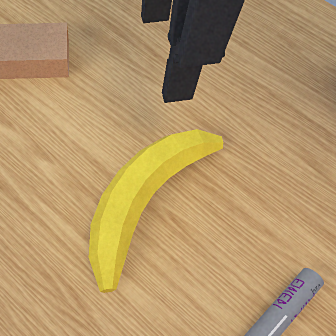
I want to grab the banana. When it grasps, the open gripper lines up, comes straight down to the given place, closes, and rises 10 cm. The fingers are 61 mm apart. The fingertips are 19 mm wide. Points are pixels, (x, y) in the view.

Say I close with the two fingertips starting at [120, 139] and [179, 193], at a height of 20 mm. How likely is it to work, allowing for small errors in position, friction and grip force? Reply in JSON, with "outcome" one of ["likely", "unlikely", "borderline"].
{"outcome": "borderline"}
